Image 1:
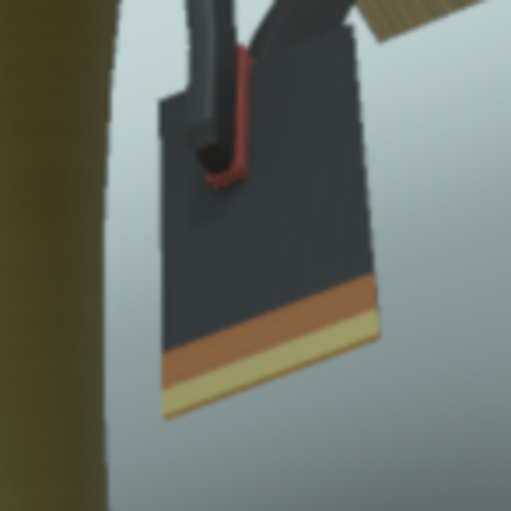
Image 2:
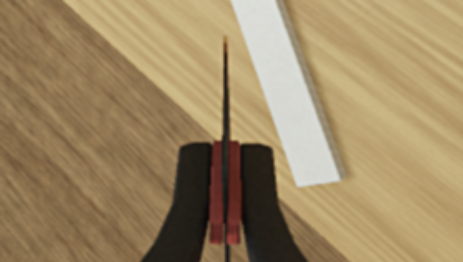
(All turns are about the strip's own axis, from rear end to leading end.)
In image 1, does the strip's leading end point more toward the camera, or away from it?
Toward
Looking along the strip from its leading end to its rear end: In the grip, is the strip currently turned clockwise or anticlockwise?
Clockwise
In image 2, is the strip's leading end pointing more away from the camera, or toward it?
Away
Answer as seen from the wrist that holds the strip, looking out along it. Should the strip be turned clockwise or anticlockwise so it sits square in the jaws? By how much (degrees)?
Clockwise, 2.8°
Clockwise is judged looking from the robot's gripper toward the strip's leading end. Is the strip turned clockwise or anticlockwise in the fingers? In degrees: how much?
Anticlockwise, 2.8°
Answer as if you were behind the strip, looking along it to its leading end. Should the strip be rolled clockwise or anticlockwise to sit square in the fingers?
Clockwise
